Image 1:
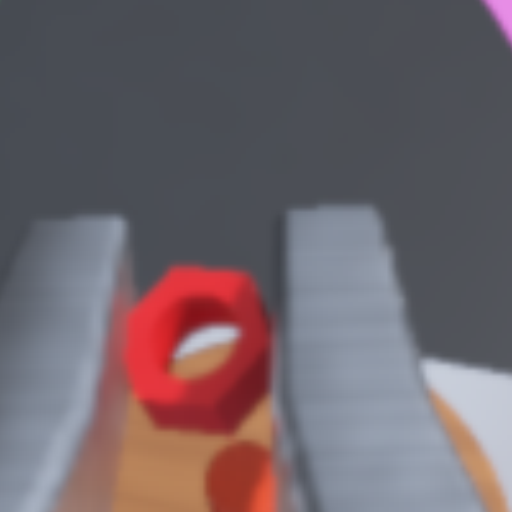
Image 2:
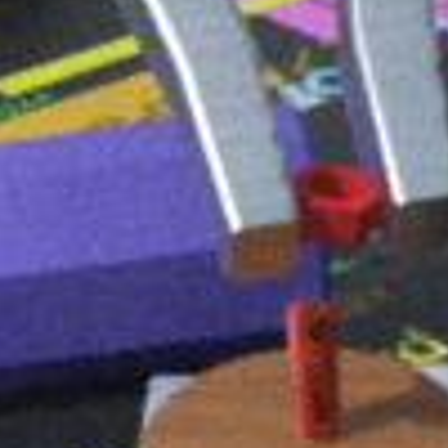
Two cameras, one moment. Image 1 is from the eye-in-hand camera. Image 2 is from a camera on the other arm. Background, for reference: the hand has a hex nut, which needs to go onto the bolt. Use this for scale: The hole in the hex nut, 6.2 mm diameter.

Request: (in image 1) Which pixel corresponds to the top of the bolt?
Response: (243, 478)
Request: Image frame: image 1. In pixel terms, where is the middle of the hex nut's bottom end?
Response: (213, 368)
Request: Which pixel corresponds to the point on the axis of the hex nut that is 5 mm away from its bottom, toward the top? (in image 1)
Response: (193, 335)
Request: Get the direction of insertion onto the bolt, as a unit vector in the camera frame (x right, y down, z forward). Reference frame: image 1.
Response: [-0.03, 0.62, 0.78]
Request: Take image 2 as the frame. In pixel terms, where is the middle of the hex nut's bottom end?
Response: (326, 227)
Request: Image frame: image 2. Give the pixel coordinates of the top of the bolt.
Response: (311, 309)
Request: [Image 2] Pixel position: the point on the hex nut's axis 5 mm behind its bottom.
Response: (334, 187)
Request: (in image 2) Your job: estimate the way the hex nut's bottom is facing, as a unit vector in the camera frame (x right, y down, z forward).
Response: [-0.11, 0.76, 0.65]
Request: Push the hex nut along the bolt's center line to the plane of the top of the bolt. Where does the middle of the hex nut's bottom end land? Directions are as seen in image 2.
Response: (331, 322)
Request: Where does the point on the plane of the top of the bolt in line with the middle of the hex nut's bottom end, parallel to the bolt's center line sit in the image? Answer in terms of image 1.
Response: (223, 428)
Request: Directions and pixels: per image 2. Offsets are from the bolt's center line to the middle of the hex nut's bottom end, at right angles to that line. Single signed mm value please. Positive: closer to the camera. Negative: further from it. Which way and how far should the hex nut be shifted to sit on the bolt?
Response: -3.4
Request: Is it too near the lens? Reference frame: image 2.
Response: Yes
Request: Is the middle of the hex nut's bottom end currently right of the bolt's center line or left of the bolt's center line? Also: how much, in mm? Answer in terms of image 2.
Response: Right, 2.2 mm
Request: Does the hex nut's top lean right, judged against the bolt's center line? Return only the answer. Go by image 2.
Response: Yes
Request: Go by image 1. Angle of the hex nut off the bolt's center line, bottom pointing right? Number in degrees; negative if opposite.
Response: 11
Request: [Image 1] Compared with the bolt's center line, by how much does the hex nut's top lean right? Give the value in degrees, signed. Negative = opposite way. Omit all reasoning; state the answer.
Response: -11
